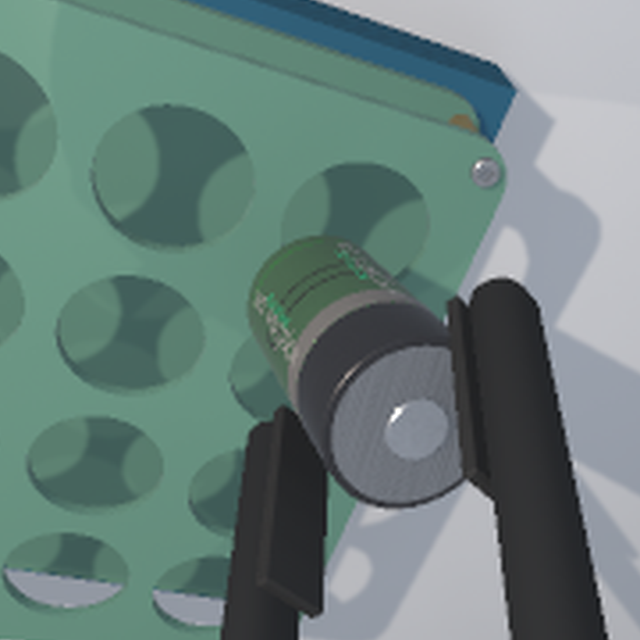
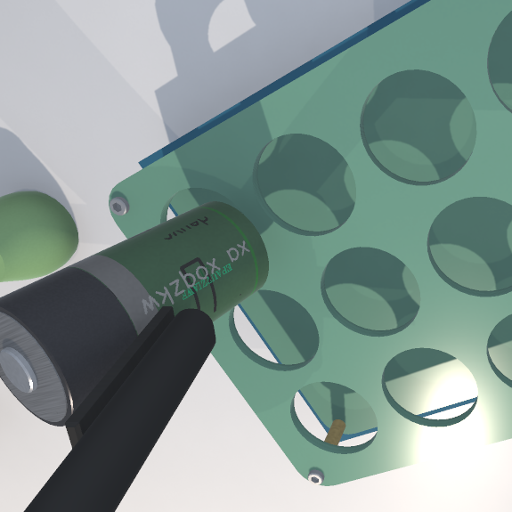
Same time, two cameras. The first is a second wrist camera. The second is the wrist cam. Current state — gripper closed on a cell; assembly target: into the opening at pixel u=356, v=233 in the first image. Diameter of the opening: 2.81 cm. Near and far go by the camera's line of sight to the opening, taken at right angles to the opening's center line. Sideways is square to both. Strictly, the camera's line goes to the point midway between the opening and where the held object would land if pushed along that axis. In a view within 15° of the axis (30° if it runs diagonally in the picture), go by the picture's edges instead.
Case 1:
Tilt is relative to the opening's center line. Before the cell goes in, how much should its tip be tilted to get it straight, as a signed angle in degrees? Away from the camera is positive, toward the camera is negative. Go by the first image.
-9.7°

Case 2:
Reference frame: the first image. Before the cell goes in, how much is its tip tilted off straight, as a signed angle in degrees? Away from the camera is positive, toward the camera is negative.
+9.7°

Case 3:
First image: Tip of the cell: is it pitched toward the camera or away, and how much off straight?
Away, 9.7°

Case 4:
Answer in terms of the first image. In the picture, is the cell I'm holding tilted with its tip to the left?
Yes

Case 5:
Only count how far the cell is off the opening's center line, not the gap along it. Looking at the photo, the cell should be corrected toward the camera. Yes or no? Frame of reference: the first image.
Yes

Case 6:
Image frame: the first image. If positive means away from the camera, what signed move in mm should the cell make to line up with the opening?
-8 mm

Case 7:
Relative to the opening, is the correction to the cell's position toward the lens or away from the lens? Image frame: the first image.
Toward the lens

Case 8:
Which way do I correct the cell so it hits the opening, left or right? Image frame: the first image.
right
